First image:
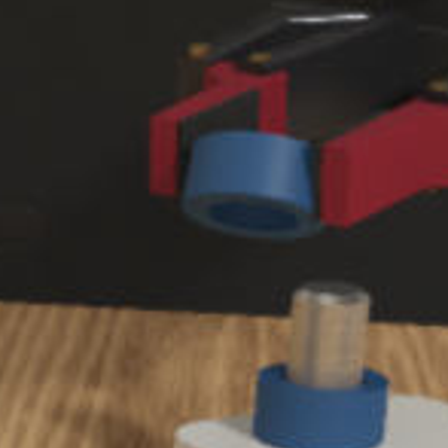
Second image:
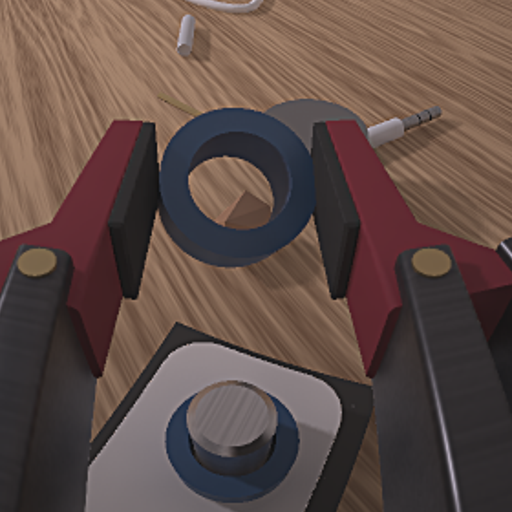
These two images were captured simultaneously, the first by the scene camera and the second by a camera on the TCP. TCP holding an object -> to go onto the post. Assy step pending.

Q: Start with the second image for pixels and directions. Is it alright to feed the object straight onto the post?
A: Not yet. Tilt the object's back end 9.8 deg left and 27.6 deg to the far side, pivoting on its leading end. Move the object 38.0 mm to the near side. Then slide it straight on.
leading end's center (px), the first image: (253, 217)
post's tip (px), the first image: (332, 288)
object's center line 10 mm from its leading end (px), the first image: (261, 170)
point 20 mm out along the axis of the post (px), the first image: (341, 196)
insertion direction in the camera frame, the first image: [-0.11, 0.99, 0.06]
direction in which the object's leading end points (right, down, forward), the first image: [-0.07, 0.90, -0.43]
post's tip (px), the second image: (231, 415)
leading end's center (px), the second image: (228, 198)
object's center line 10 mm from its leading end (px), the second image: (237, 183)
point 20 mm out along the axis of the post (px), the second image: (231, 378)
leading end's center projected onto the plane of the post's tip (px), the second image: (229, 259)
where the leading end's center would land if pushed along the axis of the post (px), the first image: (243, 319)
